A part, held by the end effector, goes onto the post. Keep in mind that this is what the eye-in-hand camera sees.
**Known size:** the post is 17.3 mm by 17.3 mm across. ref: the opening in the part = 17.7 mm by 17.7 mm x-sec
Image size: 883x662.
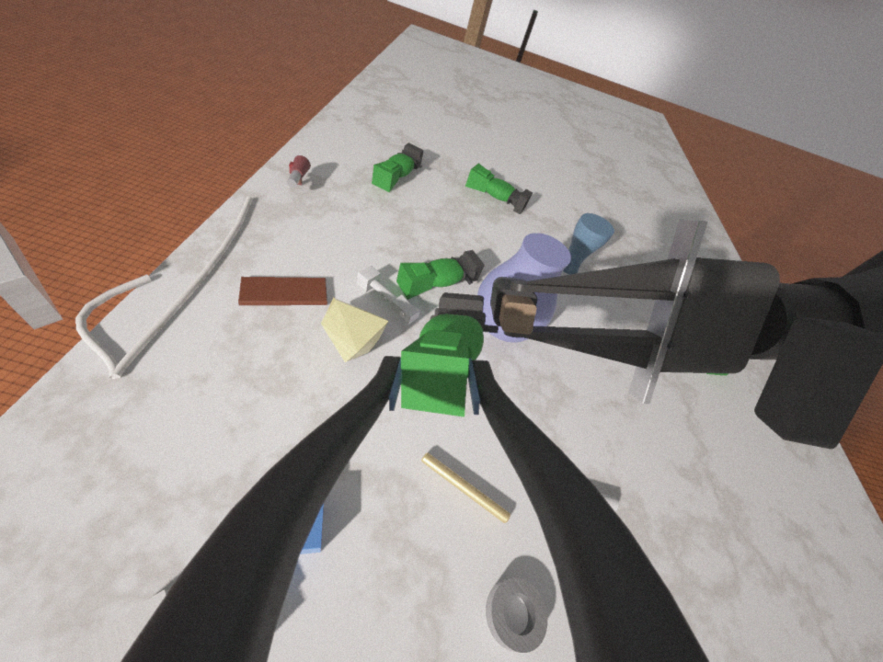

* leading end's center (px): [462, 313]
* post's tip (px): [518, 318]
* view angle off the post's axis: 18°
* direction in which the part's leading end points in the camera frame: [0.20, -0.36, 0.91]
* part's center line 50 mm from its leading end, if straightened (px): [459, 345]
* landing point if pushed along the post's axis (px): [462, 312]
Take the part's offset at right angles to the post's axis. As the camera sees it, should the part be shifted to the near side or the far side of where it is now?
the far side
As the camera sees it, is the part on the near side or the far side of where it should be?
the near side
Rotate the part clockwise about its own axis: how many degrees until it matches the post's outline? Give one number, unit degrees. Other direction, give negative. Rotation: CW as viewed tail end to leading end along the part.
3
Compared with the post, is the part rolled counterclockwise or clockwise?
counterclockwise
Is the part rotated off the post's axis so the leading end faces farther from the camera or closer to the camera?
closer
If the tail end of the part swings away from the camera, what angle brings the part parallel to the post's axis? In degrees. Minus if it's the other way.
-2
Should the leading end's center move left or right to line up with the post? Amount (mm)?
right, 30.7 mm
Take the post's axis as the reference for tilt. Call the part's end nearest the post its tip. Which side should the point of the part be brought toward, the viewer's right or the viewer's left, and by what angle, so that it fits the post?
The viewer's left, 6°
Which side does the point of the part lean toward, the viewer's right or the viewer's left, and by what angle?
The viewer's right, 6°
